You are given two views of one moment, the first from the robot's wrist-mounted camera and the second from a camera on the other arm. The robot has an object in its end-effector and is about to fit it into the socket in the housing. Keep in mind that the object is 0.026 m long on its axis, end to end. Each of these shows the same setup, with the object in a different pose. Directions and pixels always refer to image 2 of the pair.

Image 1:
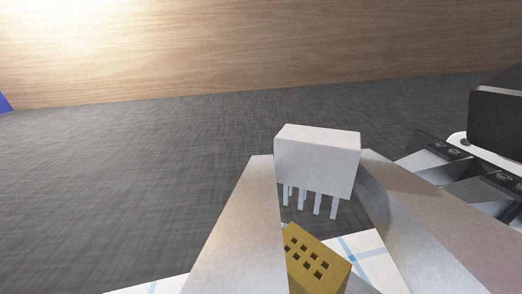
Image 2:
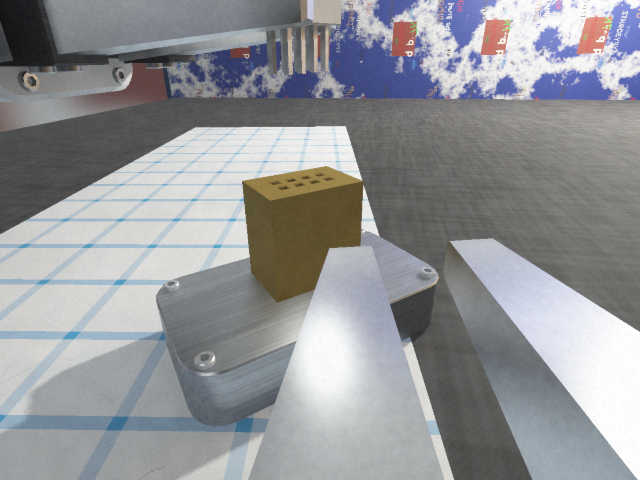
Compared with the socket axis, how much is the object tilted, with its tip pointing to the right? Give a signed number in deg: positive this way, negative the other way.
0
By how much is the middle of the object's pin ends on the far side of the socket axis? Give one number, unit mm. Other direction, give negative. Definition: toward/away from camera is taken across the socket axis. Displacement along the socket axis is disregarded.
-0.1
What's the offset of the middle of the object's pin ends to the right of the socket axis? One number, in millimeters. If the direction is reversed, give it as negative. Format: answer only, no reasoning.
+0.1
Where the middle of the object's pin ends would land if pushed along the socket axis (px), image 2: (302,181)
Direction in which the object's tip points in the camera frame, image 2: [0.01, 0.89, 0.46]
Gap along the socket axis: 29.5 mm

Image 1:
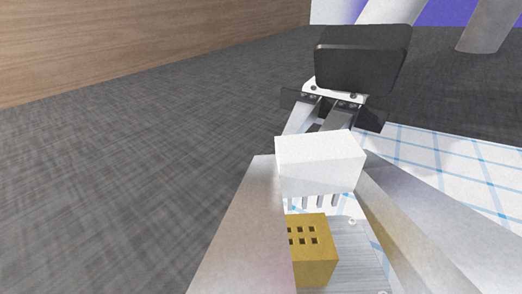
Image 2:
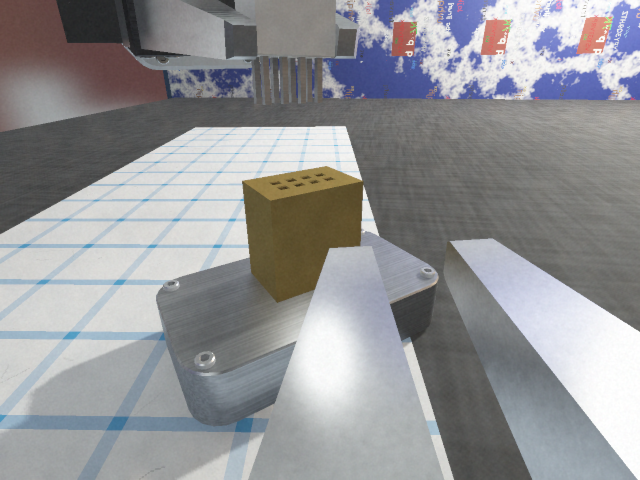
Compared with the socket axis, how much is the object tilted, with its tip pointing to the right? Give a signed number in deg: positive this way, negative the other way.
0
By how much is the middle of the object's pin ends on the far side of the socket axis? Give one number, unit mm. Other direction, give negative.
-3.2
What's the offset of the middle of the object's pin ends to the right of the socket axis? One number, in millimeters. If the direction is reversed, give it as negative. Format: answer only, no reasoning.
-3.1
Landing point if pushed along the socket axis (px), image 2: (292,184)
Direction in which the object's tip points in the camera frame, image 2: [0.00, 0.92, 0.39]
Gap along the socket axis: 22.2 mm
